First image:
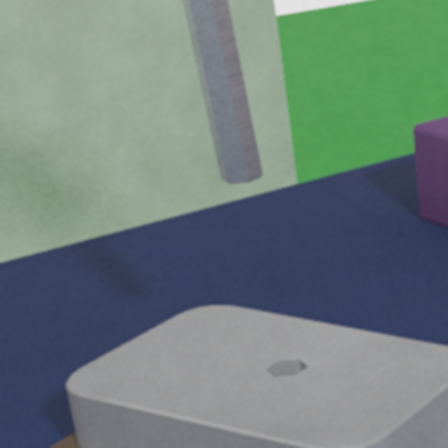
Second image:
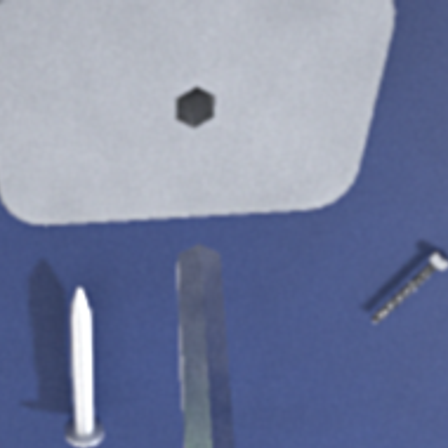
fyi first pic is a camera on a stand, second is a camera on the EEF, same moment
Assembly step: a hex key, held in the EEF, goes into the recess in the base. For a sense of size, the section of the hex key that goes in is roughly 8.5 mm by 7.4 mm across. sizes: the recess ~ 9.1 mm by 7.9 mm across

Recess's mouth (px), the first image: [286, 367]
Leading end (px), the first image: [242, 178]
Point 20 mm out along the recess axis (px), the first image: [274, 282]
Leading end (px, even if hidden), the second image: [198, 261]
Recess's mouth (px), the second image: [195, 107]
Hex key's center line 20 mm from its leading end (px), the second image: [203, 347]
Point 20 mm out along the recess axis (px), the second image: [206, 172]
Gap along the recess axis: 42.7 mm
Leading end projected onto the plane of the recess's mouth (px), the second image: [175, 112]
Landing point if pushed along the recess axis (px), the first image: [269, 366]
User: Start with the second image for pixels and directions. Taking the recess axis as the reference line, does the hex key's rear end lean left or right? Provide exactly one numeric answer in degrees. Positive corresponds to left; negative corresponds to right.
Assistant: 4
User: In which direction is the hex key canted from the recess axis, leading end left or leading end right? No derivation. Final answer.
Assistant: Right
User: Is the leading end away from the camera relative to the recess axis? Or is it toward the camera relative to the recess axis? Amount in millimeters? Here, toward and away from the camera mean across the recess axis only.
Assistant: 0.1 mm away
